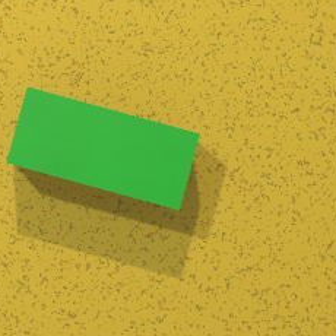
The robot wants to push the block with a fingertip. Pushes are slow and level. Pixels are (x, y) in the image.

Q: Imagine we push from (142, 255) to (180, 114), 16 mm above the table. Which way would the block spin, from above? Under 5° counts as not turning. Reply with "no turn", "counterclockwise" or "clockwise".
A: counterclockwise
